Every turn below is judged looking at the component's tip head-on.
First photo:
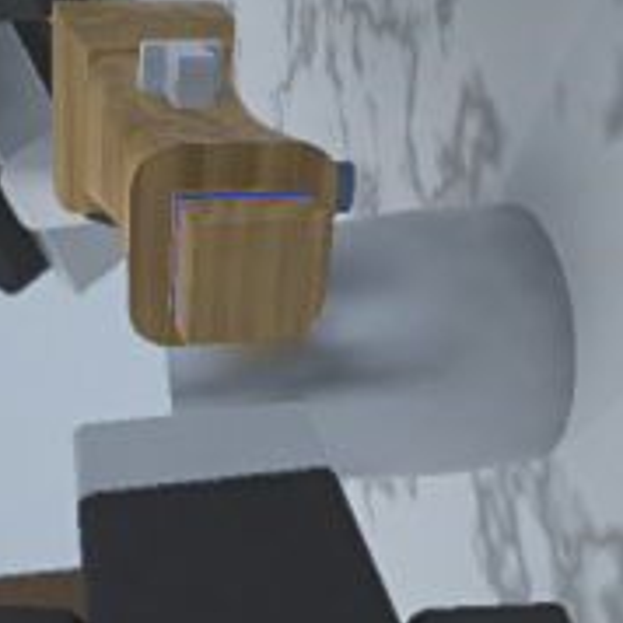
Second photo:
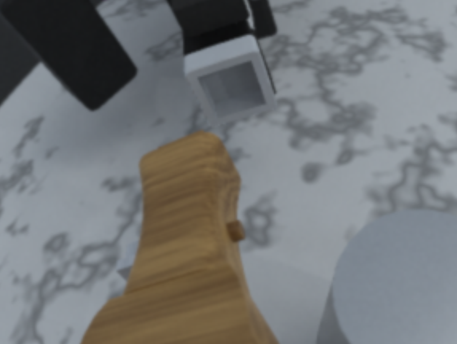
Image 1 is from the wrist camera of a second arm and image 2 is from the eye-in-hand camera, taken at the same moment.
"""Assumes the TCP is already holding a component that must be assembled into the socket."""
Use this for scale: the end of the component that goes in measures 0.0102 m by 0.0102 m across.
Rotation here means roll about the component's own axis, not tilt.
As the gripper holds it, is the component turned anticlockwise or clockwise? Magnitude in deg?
Clockwise, 26°
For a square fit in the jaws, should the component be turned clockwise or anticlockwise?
Anticlockwise
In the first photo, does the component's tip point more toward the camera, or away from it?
Toward
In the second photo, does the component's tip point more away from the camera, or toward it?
Away
